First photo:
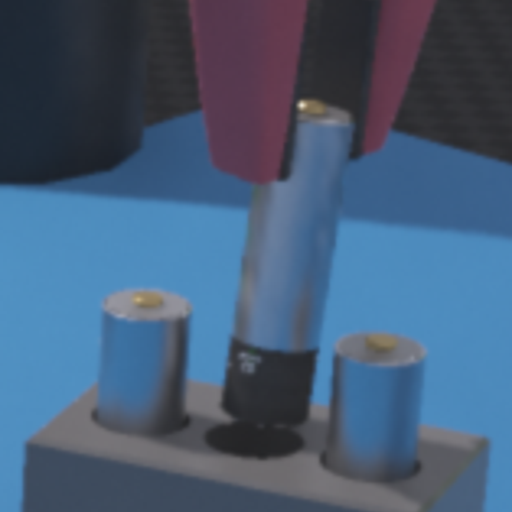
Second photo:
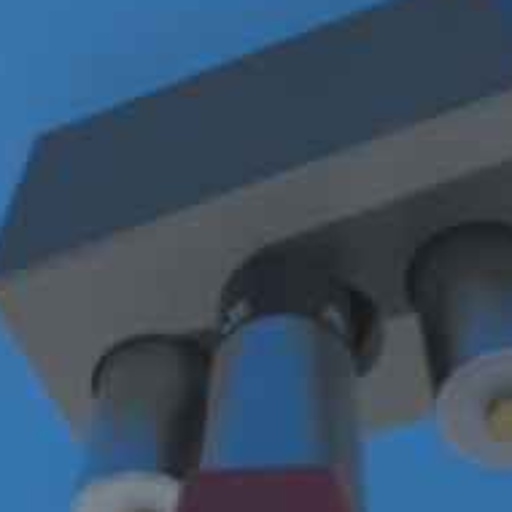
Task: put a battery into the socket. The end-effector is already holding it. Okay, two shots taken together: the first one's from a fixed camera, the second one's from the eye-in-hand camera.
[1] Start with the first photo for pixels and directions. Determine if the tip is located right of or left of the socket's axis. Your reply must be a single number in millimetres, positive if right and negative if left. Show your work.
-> Tip at [264, 414], socket at [254, 440]
Gap along the axis ≈ 2.0 mm
Pushed straight in, it lands at [263, 425]
Its miss has a component of 7.9 px right
Scale that way ≈ 6.28 px/mm
Offset = 7.9 / 6.28 = 1.3 mm
Answer: 1.3
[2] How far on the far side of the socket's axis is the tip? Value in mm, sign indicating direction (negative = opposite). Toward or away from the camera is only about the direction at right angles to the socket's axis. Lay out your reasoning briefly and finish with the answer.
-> The first photo: tip at [264, 414], socket at [254, 440]
The second photo: tip at [284, 306], socket at [314, 336]
Let g be the gap along the axis, d the offset away from the first photo's camera, and s the offset to the right in the first photo
s ≈ 1.3 mm
In the first photo it looks 4.3 mm out along the axis: 0.93 g + 0.38 d = 4.3
In the second photo it looks -3.2 mm out along the axis: 0.64 g - 0.59 d - 0.49 s = -3.2
Solving: g = 2.0 mm, d = 6.5 mm
Answer: 6.5
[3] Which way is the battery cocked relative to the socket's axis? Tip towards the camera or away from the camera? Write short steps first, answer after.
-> Tip at [264, 414]
50 mm back along its center line: [309, 111]
If it were straight, that would be at [286, 116]
The difference has a component of 8.3 px away from the camera
At about 1.91 px/mm, that's 8.3 / 1.91 = 4.3 mm
Its tail end leans asin(4.3 / 50) = 5° that way, so its tip points towards the camera
Answer: towards
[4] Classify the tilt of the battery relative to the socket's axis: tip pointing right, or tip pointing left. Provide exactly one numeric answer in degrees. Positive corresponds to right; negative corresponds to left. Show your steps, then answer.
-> Tip at [264, 414]
50 mm back along its center line: [309, 111]
If it were straight, that would be at [286, 116]
The difference has a component of 23.2 px right
At about 6.46 px/mm, that's 23.2 / 6.46 = 3.6 mm
Its tail end leans asin(3.6 / 50) = 4° that way, so its tip points left
Answer: -4
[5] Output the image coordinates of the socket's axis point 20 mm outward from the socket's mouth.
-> [262, 322]
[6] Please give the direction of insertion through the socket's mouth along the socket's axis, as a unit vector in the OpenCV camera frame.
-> [-0.04, 0.91, 0.42]
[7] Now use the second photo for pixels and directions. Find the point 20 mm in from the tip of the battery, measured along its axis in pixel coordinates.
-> [283, 425]
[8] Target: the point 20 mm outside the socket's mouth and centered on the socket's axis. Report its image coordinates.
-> [319, 475]
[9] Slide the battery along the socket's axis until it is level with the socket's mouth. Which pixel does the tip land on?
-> [284, 295]
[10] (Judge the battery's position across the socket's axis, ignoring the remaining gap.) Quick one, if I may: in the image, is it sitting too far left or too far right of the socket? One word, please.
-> left
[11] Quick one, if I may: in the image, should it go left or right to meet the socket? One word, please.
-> right
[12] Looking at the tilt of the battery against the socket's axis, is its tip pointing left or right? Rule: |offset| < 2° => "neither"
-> neither
